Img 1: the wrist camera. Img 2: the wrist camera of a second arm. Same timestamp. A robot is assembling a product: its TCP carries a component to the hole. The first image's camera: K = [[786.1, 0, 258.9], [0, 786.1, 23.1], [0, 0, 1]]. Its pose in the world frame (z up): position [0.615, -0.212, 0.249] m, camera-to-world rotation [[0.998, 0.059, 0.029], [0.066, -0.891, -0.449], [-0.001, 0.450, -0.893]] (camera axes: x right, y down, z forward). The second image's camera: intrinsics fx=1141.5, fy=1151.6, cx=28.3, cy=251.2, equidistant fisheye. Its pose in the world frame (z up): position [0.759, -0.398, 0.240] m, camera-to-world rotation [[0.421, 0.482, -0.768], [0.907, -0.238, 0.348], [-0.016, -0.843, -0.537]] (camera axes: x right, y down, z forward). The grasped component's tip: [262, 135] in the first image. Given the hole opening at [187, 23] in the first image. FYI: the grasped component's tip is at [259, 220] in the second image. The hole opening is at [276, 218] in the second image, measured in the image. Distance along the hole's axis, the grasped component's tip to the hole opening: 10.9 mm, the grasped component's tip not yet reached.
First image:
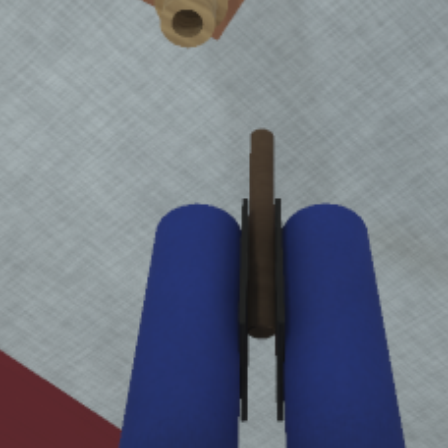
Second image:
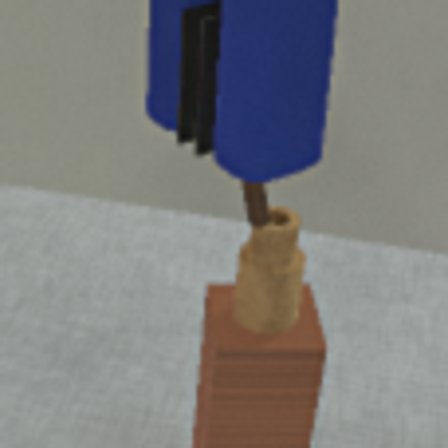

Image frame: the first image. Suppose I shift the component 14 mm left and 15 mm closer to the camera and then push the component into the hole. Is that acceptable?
No. Tilt the component's back end 16.0 degrees closer to the camera, pivoting on its leading end. Then make that move, and slide it straight in.
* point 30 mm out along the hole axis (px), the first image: [169, 119]
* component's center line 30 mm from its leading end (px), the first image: [261, 299]
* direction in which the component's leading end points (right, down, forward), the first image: [0.00, -0.68, 0.73]
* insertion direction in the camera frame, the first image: [0.00, -0.45, 0.89]
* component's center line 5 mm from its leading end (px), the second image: [255, 198]
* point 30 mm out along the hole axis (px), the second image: [290, 77]
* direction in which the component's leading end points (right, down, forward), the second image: [0.26, 0.74, 0.62]
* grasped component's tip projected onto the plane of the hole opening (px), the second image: [254, 272]
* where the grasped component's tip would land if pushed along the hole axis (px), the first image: [261, 101]
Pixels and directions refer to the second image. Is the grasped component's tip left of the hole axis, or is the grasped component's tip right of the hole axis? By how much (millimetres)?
left, 3 mm
